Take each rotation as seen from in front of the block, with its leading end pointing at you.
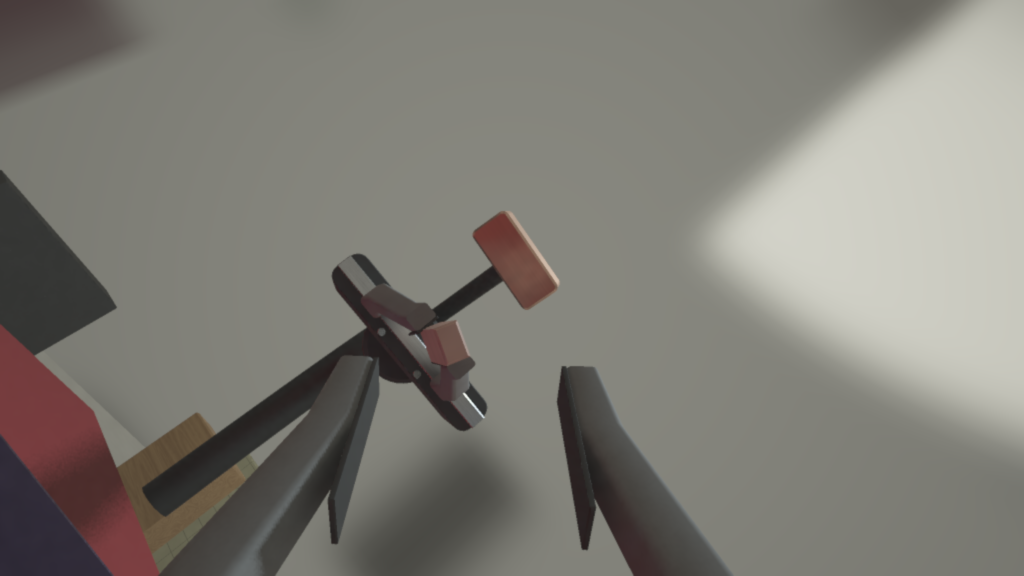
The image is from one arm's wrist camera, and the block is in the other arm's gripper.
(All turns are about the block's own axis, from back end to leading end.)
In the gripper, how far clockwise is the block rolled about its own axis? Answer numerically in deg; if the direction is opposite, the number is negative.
19

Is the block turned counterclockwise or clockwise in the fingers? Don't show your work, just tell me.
clockwise
